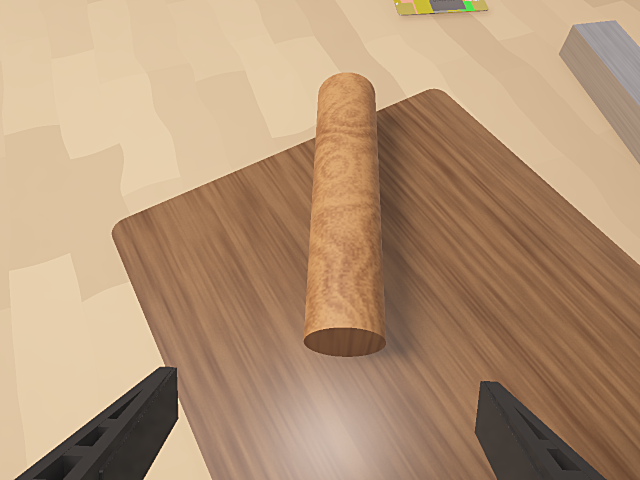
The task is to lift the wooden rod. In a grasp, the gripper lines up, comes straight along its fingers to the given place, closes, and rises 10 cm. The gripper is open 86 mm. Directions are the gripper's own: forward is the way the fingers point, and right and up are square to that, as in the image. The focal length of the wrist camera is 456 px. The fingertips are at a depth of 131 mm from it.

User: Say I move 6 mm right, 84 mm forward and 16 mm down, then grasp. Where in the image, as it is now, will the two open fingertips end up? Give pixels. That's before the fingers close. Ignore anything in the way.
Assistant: (251, 330) and (432, 337)

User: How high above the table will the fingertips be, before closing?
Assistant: 35 mm

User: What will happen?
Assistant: It slips out as the fingers close.

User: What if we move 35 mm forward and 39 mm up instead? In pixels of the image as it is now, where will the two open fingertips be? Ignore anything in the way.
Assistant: (208, 237) and (458, 246)
